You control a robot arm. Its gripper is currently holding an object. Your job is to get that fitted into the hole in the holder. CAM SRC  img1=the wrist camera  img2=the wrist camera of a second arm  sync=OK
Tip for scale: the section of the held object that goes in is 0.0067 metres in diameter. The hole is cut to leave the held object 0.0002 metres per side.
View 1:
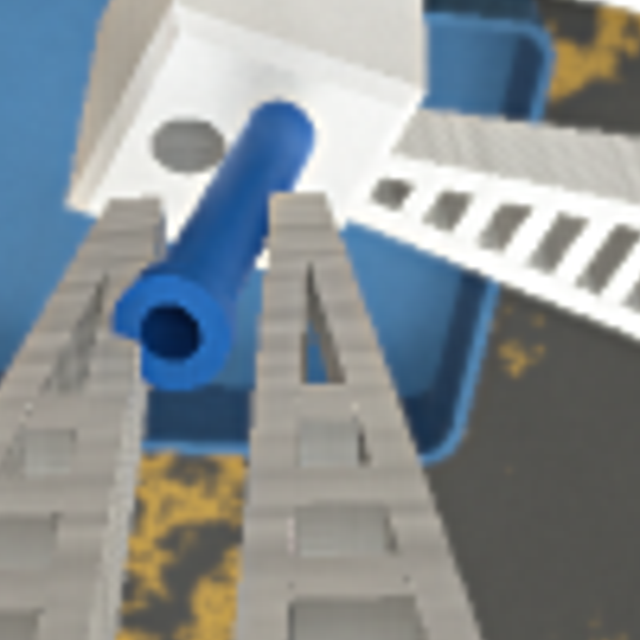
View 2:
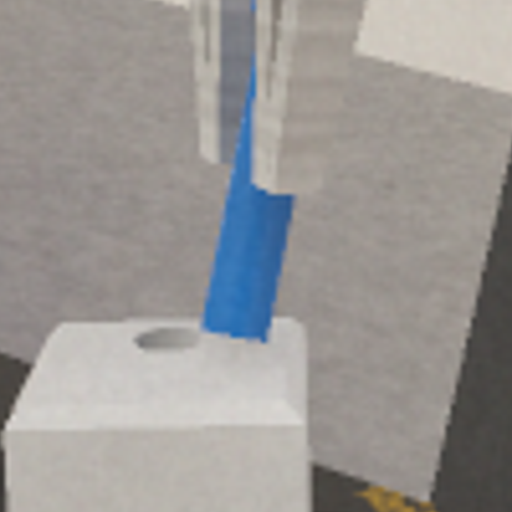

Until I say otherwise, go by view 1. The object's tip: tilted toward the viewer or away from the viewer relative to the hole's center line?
away
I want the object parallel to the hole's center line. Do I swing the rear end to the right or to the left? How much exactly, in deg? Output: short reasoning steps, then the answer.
Tip at [280, 135]
30 mm back along its center line: [184, 307]
If it were straight, that would be at [265, 417]
The difference has a component of 90.0 px to the left
At about 13.29 px/mm, that's 90.0 / 13.29 = 6.8 mm
Its rear end leans asin(6.8 / 30) = 13° that way, so its tip points to the right
Final answer: 13° right
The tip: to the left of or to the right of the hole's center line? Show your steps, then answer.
Tip at [280, 135], hole at [187, 146]
Gap along the axis ≈ 2.6 mm
Pushed straight in, it lands at [281, 115]
Its miss has a component of 91.1 px to the right
Scale that way ≈ 10.92 px/mm
Offset = 91.1 / 10.92 = 8.3 mm
Final answer: right
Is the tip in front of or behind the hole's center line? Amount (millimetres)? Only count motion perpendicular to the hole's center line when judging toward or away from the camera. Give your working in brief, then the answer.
View 1: tip at [280, 135], hole at [187, 146]
View 2: tip at [233, 335], hole at [169, 339]
Let g be the gap along the axis, d the offset away from view 1's camera, and s the offset to the right in view 1
s ≈ 8.3 mm
In view 1 it looks -1.6 mm out along the axis: 0.7 g + 0.72 d - 0.02 s = -1.6
In view 2 it looks 0.0 mm out along the axis: 0.94 g - 0.08 d - 0.34 s = 0.0
Solving: g = 2.6 mm, d = -4.5 mm
Final answer: 4.5 mm in front
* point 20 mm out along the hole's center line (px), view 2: [161, 147]
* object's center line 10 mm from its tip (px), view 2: [253, 233]
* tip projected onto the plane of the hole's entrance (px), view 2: [234, 360]
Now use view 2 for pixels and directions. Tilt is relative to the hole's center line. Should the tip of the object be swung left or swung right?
It should be swung right.
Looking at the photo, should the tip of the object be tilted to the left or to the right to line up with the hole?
To the right.
